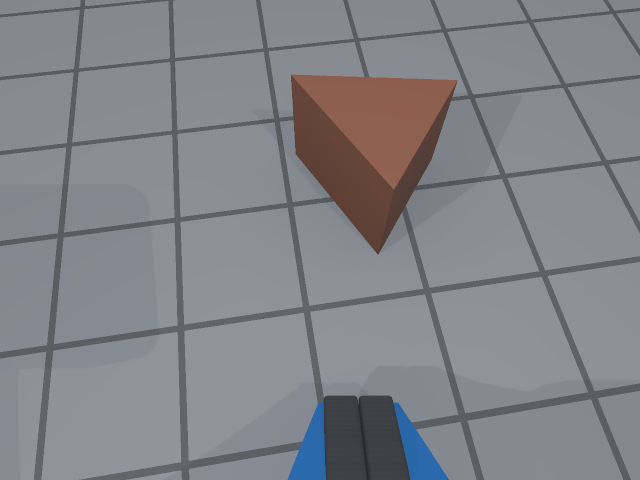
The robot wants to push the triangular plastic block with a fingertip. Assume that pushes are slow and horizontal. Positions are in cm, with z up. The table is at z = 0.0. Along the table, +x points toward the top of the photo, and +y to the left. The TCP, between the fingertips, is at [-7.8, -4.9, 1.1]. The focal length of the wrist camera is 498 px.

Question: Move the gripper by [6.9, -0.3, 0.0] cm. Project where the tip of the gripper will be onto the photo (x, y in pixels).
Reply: [359, 183]

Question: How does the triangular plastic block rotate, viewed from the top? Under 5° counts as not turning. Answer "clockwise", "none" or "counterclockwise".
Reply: counterclockwise
